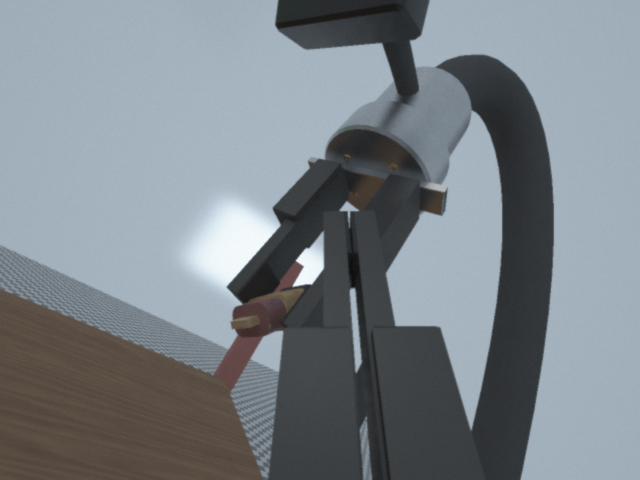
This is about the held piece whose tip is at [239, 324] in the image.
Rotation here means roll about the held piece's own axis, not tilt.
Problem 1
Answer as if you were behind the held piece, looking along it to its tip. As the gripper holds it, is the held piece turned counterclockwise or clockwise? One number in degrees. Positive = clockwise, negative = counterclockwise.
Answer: 32

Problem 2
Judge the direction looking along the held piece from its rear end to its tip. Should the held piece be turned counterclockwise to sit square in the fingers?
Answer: Yes
